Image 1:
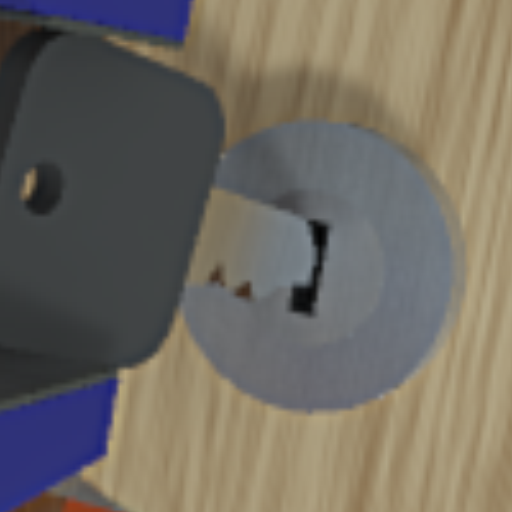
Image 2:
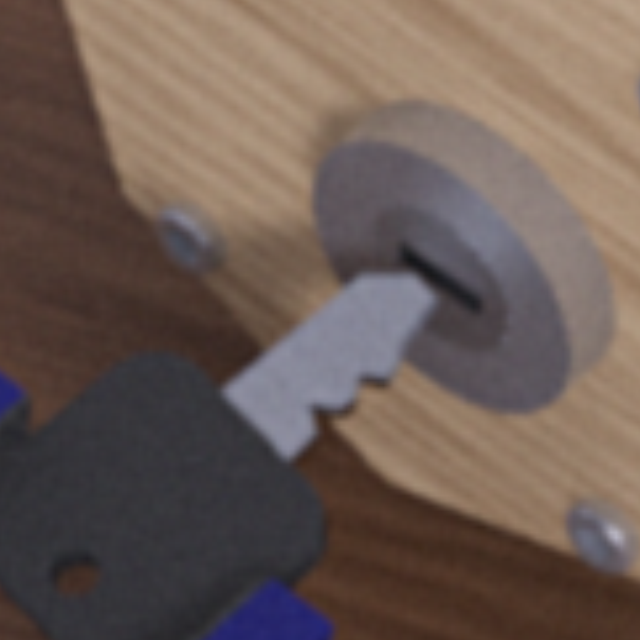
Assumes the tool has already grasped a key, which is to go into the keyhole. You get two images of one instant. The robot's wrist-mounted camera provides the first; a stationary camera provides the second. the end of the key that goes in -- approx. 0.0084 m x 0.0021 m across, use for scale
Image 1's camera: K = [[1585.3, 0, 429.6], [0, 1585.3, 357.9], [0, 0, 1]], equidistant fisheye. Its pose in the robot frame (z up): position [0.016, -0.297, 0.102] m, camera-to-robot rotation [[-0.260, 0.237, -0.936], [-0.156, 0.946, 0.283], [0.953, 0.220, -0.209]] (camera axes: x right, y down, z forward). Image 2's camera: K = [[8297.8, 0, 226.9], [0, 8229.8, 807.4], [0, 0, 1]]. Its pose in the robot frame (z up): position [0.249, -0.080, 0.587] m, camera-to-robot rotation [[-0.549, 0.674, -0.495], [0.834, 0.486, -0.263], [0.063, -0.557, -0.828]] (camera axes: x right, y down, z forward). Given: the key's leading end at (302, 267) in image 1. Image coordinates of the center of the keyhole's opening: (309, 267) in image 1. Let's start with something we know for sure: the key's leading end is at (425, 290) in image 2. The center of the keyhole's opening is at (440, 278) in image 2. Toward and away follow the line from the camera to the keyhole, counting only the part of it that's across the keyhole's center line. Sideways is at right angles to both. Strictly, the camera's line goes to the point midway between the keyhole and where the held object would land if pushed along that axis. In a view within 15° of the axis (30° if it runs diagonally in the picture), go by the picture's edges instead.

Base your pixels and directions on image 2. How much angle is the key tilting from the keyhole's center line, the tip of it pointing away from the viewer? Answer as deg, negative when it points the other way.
-20
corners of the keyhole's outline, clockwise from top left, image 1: (305, 218), (330, 223), (313, 316), (288, 311)
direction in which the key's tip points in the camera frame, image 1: [0.47, 0.12, 0.87]
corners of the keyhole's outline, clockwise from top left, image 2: (399, 239), (483, 298), (480, 317), (397, 258)
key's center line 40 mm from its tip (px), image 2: (48, 605)
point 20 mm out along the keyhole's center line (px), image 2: (278, 422)
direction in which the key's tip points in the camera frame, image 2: [0.76, -0.64, 0.13]
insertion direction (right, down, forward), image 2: [0.65, -0.60, 0.46]
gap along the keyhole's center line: 0.002 m
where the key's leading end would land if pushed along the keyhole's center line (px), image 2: (439, 278)
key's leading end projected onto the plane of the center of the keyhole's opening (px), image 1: (308, 266)
